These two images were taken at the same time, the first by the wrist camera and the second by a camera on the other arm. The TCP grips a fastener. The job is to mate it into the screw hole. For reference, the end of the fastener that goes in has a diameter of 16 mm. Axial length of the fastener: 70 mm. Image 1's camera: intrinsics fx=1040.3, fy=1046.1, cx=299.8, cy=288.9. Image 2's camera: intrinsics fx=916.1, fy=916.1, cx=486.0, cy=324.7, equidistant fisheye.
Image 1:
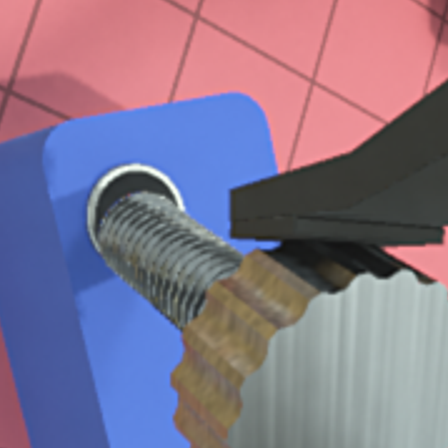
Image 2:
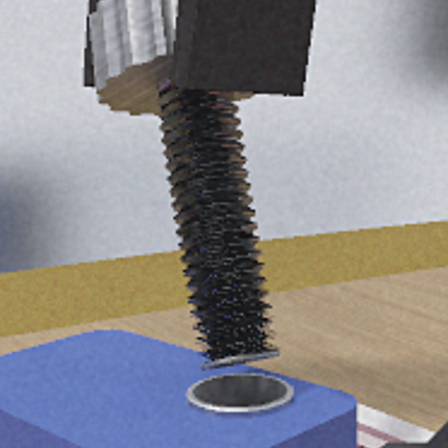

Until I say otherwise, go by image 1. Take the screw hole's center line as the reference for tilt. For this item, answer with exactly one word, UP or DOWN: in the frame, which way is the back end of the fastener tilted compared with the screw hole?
DOWN

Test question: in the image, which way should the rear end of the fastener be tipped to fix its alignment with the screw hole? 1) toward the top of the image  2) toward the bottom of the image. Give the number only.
1

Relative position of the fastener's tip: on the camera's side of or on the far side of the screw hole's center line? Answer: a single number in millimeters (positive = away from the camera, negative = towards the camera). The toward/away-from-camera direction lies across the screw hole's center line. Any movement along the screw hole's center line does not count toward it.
-2.6

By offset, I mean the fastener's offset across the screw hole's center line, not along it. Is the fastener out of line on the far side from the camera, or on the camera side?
On the camera side, 2.6 mm.

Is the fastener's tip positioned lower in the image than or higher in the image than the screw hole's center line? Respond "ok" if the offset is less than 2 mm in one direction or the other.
Lower

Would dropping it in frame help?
No

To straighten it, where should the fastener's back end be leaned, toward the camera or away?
It should be leaned away from the camera.

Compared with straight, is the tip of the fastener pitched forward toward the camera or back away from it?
The tip is pitched back away from the camera.
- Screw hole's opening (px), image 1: (138, 217)
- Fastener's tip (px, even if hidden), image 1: (137, 233)
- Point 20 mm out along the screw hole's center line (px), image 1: (193, 211)
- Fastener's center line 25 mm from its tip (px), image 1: (201, 284)
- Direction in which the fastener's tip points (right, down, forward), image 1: [-0.52, -0.36, 0.77]
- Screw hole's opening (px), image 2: (240, 390)
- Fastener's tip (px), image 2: (241, 363)
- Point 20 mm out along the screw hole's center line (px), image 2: (237, 282)
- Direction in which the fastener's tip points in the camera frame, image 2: [0.20, 0.98, -0.01]
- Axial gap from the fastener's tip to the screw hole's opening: 3.9 mm
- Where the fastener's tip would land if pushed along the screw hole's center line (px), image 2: (241, 383)
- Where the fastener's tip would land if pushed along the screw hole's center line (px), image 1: (128, 234)
